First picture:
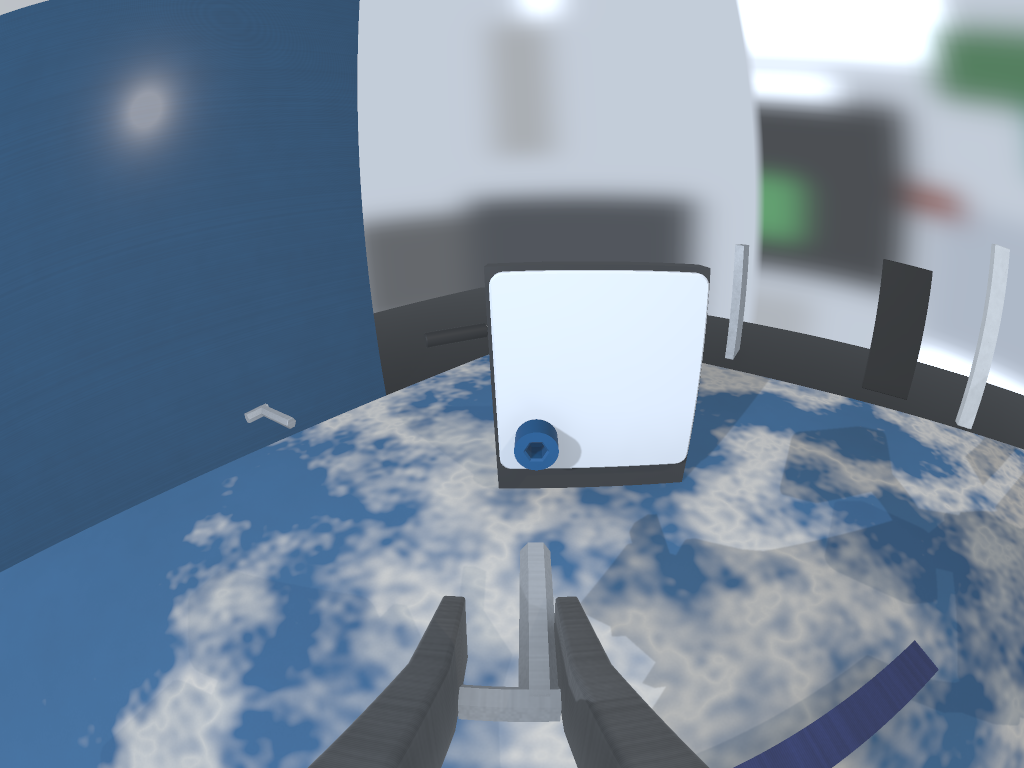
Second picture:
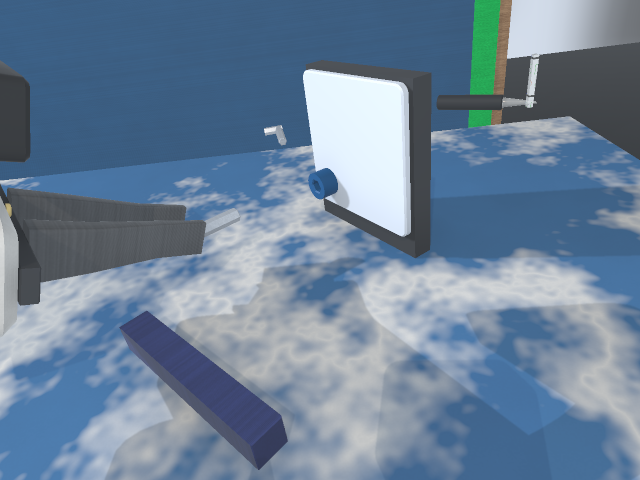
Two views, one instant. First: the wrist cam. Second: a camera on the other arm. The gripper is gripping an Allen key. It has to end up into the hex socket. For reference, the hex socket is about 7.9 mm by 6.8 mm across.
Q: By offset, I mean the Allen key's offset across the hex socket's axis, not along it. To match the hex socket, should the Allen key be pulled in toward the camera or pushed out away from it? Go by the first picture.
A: Pushed out

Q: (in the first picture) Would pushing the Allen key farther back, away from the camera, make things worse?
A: No

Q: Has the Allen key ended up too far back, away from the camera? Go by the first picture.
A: No

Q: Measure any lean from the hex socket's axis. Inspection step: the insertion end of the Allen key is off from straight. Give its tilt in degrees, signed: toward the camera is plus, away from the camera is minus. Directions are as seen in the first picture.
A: 1.8°

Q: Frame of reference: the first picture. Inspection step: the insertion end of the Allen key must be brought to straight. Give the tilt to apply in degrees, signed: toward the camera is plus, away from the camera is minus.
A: -1.8°

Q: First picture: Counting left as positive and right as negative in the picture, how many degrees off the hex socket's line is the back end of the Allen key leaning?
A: -1.9°

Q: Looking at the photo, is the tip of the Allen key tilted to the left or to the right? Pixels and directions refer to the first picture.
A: To the left.
